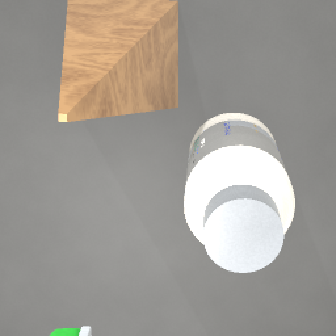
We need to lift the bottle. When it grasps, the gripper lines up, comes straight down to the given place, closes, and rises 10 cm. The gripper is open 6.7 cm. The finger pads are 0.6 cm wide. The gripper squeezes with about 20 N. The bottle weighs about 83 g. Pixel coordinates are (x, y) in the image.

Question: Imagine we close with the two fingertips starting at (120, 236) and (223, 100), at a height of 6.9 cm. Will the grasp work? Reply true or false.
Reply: false
